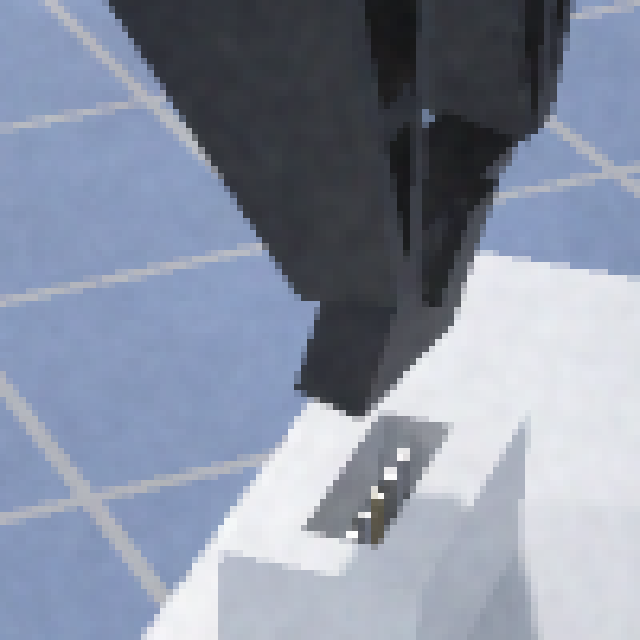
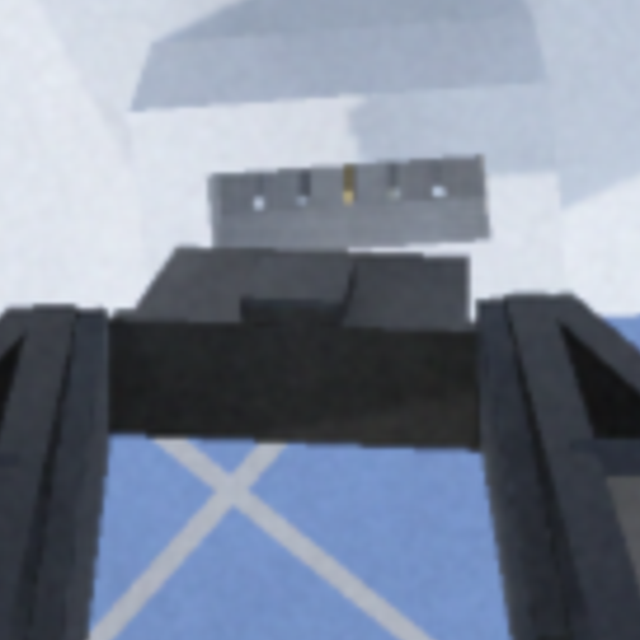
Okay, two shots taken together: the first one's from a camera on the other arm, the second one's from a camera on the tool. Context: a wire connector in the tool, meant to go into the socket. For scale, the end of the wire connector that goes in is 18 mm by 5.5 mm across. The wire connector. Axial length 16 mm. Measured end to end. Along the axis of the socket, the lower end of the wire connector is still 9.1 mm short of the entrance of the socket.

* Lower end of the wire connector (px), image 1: (374, 360)
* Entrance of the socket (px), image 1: (379, 477)
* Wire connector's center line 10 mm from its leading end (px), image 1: (409, 245)
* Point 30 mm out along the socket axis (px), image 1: (393, 117)
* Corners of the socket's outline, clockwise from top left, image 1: (380, 411), (453, 425), (377, 547), (300, 530)
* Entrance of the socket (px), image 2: (348, 207)
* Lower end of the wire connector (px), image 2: (322, 295)
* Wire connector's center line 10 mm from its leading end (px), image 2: (304, 346)
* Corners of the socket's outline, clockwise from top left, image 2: (205, 174), (484, 154), (491, 240), (213, 259)
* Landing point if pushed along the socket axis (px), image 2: (325, 226)
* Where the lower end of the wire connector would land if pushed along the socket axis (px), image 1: (370, 463)
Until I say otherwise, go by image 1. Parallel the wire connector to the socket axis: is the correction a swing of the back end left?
Yes
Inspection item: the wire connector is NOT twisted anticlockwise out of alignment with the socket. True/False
True
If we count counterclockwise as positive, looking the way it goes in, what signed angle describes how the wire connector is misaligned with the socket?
-4°
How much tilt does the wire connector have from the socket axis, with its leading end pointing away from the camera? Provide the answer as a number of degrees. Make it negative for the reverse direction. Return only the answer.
+1
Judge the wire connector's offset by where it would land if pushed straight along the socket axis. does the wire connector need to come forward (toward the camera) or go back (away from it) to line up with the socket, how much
forward, 1.9 mm
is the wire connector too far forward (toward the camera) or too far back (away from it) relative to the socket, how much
too far back, 1.9 mm
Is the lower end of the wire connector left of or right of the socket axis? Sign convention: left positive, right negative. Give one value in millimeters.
+0.7
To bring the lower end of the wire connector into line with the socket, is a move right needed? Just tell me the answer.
Yes
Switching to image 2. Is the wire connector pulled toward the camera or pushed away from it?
pushed
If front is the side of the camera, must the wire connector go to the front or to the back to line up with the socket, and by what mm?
To the front, 1.4 mm.
